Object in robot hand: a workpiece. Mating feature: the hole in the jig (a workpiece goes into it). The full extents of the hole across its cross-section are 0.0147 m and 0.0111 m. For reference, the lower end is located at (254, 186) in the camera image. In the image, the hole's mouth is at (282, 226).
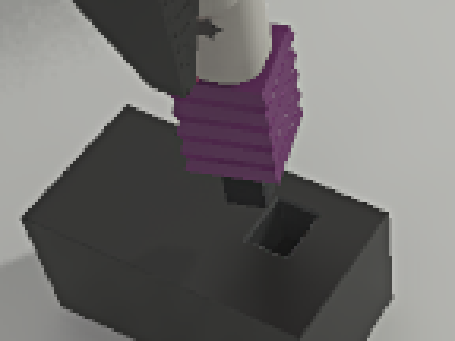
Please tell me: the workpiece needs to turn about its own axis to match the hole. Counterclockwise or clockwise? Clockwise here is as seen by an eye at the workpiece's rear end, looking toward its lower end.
clockwise
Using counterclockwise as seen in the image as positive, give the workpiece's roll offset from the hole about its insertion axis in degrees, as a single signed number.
17
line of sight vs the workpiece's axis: 43 degrees
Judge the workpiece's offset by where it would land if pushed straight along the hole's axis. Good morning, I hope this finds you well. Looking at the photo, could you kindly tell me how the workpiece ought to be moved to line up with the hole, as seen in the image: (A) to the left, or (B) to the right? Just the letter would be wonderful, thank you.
B
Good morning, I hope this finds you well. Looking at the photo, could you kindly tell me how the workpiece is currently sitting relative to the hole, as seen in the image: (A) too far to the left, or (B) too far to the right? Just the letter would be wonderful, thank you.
A
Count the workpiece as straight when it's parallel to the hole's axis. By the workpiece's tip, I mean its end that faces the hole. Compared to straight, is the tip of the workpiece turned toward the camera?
Yes
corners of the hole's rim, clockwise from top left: (278, 197), (317, 214), (286, 256), (246, 239)
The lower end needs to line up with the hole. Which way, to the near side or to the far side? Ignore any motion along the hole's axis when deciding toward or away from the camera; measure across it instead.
near side
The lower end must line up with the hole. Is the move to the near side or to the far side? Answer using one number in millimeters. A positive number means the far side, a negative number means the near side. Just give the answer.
-2
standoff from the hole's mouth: 14 mm
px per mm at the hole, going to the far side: 3.2
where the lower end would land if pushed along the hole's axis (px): (261, 223)
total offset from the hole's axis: 5 mm
